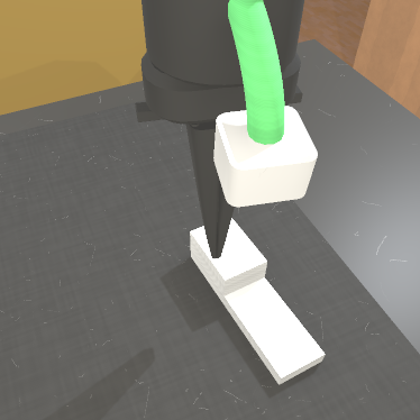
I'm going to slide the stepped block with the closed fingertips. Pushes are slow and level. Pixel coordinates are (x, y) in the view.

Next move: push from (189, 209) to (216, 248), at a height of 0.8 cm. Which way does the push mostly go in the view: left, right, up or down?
down

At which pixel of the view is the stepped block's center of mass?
(240, 279)

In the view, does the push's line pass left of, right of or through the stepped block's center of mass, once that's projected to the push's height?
Through it

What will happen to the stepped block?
It slides along with almost no turn.
